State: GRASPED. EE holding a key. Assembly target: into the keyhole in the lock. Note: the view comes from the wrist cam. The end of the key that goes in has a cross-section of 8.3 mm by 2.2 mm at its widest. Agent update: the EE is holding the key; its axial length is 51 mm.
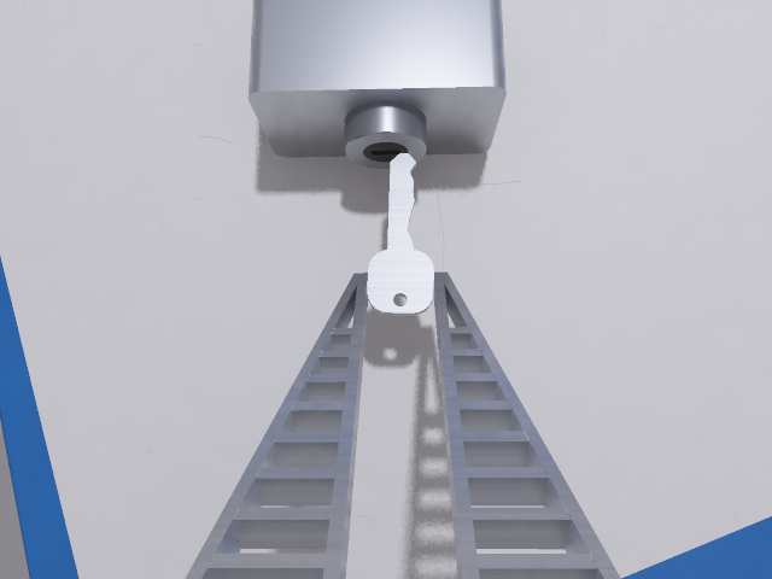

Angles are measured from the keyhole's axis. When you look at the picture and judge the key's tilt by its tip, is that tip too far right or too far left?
The tip is too far right.
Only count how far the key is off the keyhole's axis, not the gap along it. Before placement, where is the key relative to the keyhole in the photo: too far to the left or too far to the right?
It's too far to the right.
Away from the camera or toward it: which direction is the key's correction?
Away from the camera.
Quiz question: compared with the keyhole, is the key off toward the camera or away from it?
Toward it
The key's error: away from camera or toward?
Toward the camera.
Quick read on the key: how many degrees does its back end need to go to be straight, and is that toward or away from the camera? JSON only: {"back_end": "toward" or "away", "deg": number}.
{"back_end": "away", "deg": 4}
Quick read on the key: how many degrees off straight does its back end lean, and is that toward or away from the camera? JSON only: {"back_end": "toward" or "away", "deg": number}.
{"back_end": "toward", "deg": 4}
